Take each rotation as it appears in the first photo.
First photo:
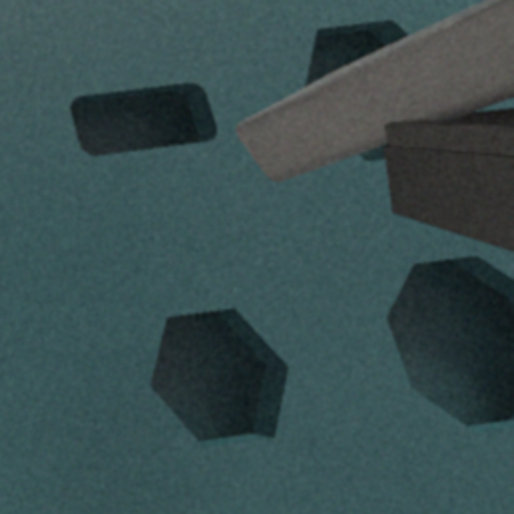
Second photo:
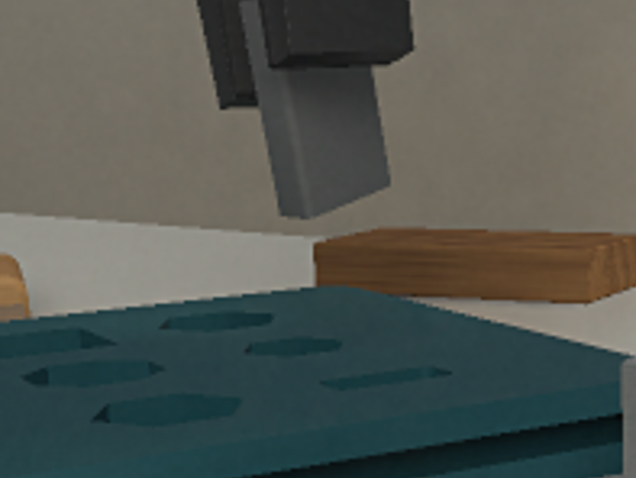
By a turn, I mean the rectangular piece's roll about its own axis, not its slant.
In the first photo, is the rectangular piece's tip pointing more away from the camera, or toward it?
Away
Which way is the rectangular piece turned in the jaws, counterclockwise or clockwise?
Counterclockwise
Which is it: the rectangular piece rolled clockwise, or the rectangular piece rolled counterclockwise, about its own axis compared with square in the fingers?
Counterclockwise
